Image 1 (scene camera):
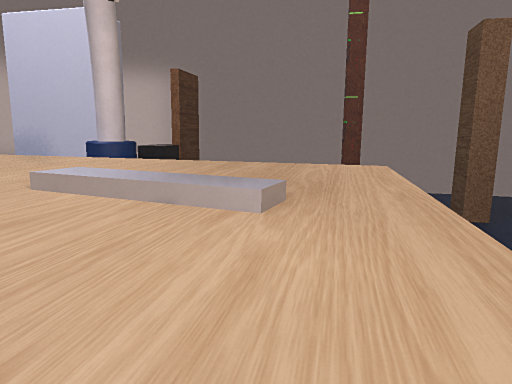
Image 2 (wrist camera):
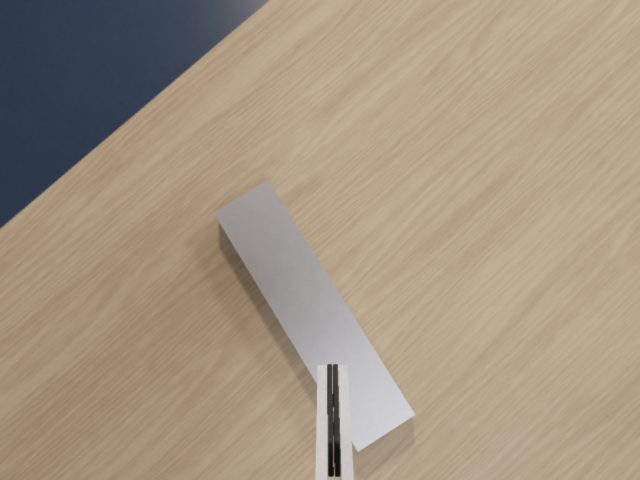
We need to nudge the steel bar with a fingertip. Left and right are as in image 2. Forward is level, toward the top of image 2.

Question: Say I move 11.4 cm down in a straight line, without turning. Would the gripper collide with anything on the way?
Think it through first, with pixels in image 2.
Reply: Path of the gripper's tip: (332, 381) to (331, 339)
Height above the table: 12.5 cm to 1.0 cm
After 10.8 cm, a finger hits the steel bar at (328, 351).
Answer: Yes.
